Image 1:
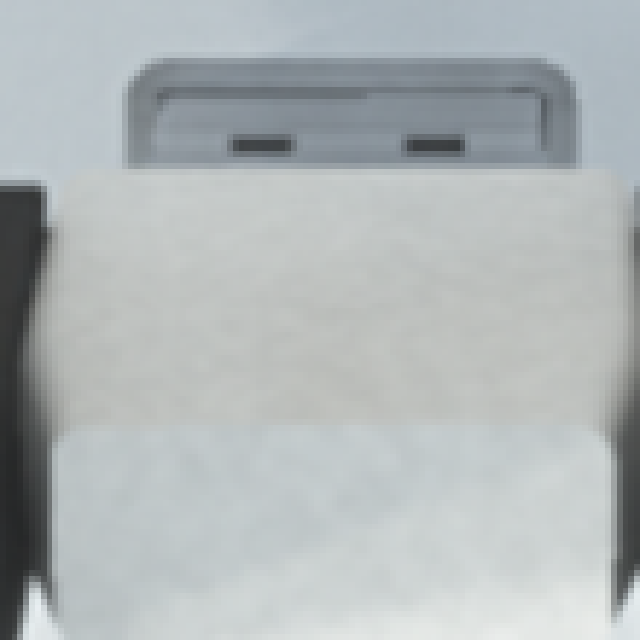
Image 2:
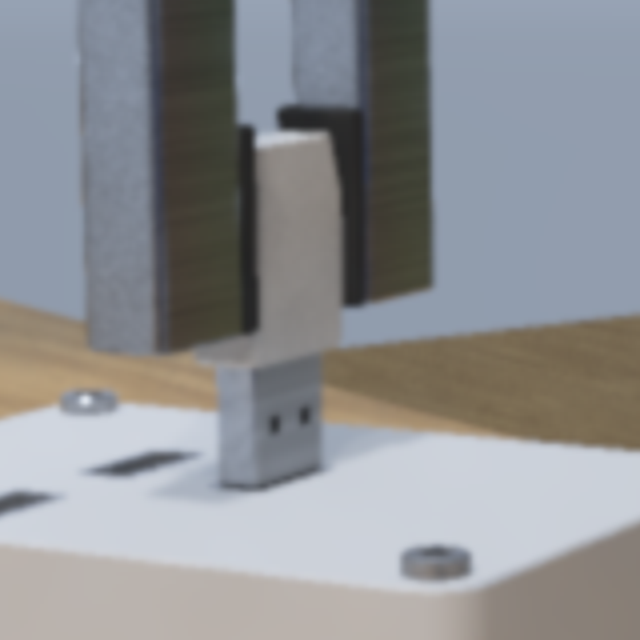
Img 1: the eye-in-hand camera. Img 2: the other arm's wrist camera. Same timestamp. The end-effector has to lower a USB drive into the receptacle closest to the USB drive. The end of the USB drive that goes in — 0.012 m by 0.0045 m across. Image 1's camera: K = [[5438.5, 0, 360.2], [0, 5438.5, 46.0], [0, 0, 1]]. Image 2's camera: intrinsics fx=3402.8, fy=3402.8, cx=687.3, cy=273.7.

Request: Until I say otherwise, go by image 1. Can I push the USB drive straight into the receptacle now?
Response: Yes. It's lined up and straight, so push it straight in.
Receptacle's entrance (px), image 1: (351, 161)
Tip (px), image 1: (351, 160)
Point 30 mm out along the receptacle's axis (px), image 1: (334, 496)
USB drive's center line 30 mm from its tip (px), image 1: (334, 497)
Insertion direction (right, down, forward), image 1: [0.01, -0.27, 0.96]
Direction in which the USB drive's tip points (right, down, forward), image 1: [0.01, -0.27, 0.96]
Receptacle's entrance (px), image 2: (272, 477)
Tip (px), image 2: (271, 475)
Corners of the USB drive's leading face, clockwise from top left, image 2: (217, 484), (286, 462), (324, 466), (256, 488)
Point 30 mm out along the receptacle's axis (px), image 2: (266, 173)
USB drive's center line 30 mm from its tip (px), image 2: (266, 171)
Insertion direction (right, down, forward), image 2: [0.00, 0.99, 0.14]
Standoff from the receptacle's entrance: 0.2 mm
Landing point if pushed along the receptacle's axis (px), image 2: (271, 477)
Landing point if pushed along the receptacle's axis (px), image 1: (351, 159)
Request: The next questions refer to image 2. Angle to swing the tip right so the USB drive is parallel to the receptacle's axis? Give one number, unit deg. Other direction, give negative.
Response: 0.1
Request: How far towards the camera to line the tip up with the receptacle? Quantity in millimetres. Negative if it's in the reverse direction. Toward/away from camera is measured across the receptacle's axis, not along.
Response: 0.0
